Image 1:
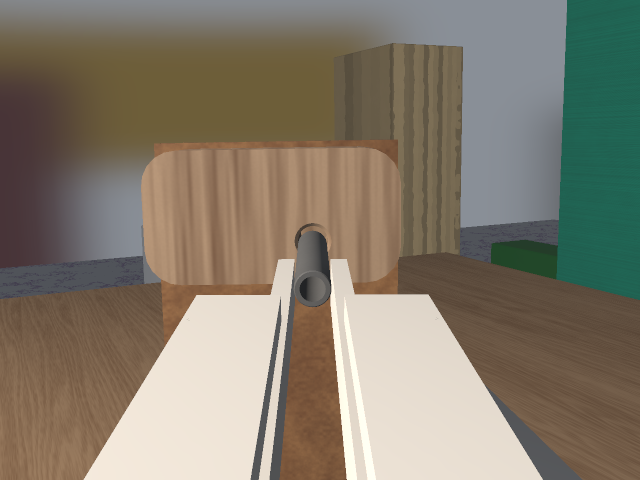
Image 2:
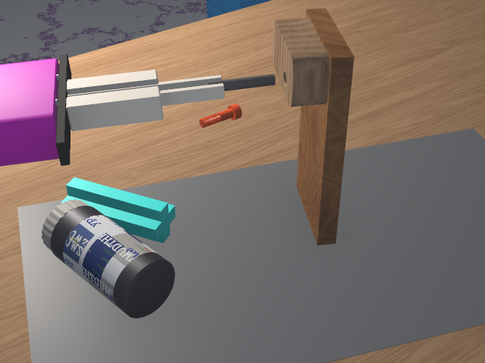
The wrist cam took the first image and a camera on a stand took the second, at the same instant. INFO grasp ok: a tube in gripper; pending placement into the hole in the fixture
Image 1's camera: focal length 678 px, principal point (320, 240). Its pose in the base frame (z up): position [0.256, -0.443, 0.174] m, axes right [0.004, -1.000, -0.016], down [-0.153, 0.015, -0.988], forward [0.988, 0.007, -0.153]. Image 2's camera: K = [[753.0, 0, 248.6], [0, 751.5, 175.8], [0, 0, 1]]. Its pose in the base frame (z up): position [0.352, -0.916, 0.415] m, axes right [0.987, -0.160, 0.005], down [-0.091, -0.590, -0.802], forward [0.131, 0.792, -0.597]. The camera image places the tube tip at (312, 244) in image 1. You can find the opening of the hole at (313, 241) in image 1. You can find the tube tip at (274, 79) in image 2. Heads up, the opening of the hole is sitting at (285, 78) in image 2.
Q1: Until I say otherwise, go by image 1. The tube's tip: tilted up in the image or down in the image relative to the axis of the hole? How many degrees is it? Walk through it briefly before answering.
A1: Tip at (312, 244)
30 mm back along its center line: (312, 269)
If it were straight, that would be at (310, 264)
The difference has a component of 4.9 px down in the image
At about 4.0 px/mm, that's 4.9 / 4.0 = 1.2 mm
Its tail end leans asin(1.2 / 30) = 2° that way, so its tip points up in the image
Answer: Up, 2°
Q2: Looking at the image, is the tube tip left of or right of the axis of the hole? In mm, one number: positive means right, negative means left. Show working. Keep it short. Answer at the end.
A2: Tip at (312, 244), hole at (313, 241)
Gap along the axis ≈ 7.9 mm
Pushed straight in, it lands at (312, 240)
Its miss has a component of 0.1 px left
Scale that way ≈ 3.33 px/mm
Offset = 0.1 / 3.33 = 0.0 mm
Answer: 0.0
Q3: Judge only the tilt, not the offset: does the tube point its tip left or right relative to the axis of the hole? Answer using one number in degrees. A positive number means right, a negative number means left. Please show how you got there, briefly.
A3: Tip at (312, 244)
30 mm back along its center line: (312, 269)
If it were straight, that would be at (310, 264)
The difference has a component of 1.9 px right
At about 4.07 px/mm, that's 1.9 / 4.07 = 0.5 mm
Its tail end leans asin(0.5 / 30) = 1° that way, so its tip points left
Answer: -1
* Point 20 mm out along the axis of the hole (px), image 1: (311, 252)
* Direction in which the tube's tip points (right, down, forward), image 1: [-0.01, -0.19, 0.98]
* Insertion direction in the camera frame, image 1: [0.00, -0.15, 0.99]
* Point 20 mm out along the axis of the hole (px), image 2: (258, 80)
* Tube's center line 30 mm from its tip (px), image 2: (234, 84)
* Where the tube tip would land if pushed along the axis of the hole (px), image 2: (285, 78)
